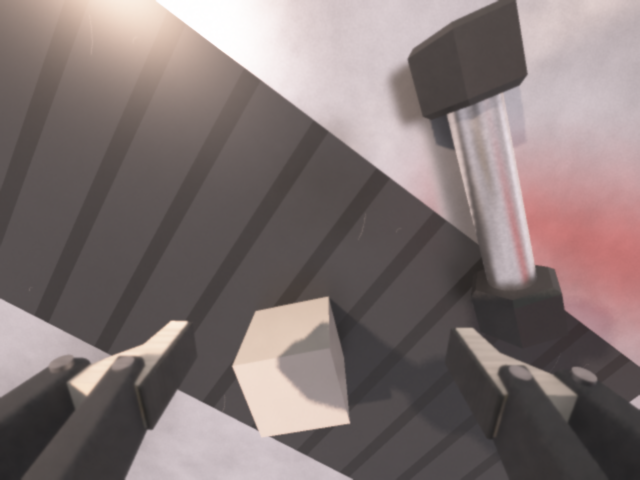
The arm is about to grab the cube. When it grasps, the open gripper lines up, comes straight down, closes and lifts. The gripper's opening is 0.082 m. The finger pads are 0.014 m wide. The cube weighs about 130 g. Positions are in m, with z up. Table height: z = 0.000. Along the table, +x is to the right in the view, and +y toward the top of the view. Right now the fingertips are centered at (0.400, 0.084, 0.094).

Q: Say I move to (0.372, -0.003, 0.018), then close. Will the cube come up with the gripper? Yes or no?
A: No

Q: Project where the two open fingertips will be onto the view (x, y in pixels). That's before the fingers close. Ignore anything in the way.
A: (220, 373) and (340, 376)

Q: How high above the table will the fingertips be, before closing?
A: 0.018 m

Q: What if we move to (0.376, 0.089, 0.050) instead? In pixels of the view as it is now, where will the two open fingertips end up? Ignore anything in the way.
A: (184, 269) and (357, 273)

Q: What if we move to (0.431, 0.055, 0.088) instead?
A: (293, 395) and (511, 401)

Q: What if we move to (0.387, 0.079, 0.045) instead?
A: (212, 284) and (377, 287)

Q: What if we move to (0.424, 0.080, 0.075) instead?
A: (277, 318) and (486, 323)

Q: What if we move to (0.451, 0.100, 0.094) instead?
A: (351, 296) and (622, 302)

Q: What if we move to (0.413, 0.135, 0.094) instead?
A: (217, 181) and (523, 187)
